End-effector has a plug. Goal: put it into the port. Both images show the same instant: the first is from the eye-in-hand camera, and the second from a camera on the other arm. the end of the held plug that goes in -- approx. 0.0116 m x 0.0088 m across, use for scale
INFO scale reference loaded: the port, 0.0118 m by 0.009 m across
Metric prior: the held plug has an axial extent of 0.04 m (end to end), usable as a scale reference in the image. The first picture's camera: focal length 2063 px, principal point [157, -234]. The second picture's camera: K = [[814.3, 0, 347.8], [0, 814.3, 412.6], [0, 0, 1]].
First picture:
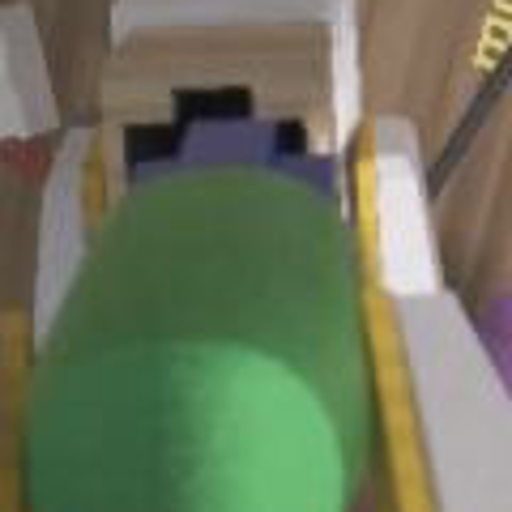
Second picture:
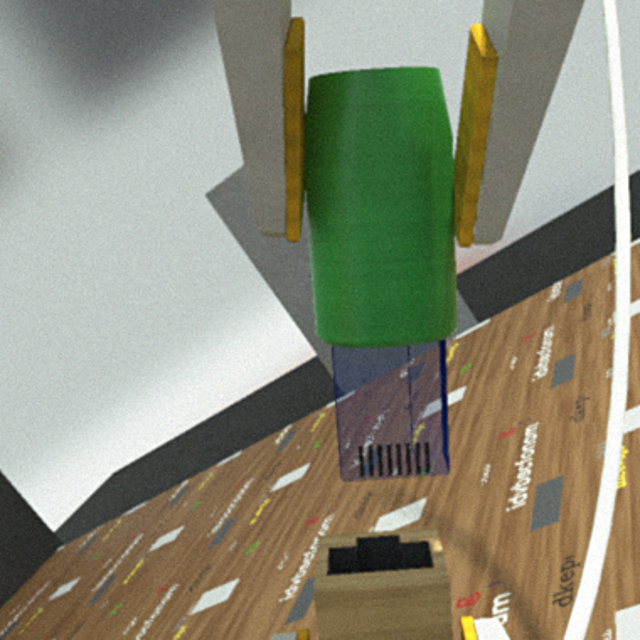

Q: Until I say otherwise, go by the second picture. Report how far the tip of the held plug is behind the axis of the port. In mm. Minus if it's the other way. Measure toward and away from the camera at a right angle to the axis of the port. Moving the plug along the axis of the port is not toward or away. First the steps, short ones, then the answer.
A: The second picture: tip at [393, 468], port at [379, 557]
The first picture: tip at [239, 211], port at [216, 173]
Let g be the gap along the axis, d the offset away from the second picture's camera, and s the offset to the right in the second picture
s ≈ 2.3 mm
In the second picture it looks 9.5 mm out along the axis: 0.89 g + 0.45 d - 0.01 s = 9.5
In the first picture it looks 1.6 mm out along the axis: 0.25 g - 0.9 d - 0.36 s = 1.6
Solving: g = 10.6 mm, d = 0.2 mm
=> 0.2

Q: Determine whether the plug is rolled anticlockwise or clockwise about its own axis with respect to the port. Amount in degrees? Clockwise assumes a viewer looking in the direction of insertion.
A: anticlockwise, 1°

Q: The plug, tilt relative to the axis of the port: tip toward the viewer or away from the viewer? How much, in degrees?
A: 0°

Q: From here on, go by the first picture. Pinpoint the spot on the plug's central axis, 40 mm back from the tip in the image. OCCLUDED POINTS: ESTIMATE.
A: [184, 473]

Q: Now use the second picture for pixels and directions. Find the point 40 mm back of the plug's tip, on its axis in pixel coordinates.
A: [374, 78]

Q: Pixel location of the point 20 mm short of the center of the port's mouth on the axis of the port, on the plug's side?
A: [366, 388]

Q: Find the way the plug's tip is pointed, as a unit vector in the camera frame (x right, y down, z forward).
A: [0.06, 0.95, 0.29]

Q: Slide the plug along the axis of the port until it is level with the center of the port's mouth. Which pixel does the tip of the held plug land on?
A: [399, 555]

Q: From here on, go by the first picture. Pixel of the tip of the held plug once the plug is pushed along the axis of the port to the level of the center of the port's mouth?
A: [252, 169]

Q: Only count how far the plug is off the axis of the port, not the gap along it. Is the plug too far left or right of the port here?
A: right

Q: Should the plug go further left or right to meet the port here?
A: left
